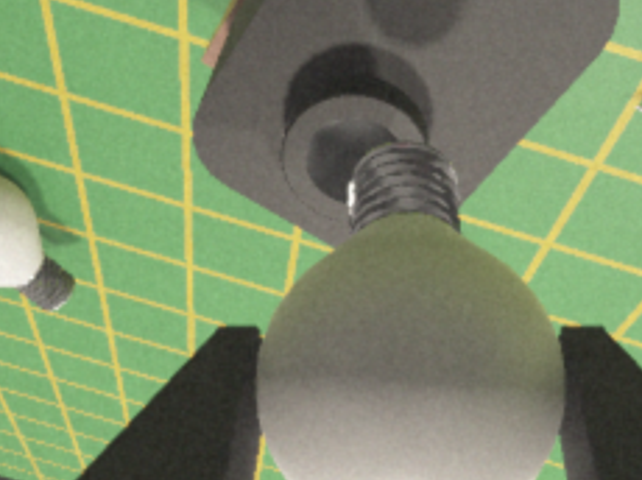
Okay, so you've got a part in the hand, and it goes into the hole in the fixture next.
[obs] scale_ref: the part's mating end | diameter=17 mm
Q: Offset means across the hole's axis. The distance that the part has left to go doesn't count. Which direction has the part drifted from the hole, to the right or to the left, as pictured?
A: It has drifted to the right.

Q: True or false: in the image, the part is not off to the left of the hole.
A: True

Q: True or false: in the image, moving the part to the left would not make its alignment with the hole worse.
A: True

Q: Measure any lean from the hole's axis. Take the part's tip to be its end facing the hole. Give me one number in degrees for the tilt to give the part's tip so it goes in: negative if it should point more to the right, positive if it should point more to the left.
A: -2°

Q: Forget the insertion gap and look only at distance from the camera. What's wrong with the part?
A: Too close to the camera.

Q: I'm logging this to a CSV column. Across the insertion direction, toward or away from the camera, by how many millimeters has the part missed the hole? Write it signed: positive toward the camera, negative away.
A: 7

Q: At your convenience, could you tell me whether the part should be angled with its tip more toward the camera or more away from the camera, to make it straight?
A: Away

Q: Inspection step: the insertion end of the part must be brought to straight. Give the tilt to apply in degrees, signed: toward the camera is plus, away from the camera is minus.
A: -9°

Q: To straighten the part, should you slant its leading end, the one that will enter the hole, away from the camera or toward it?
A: away
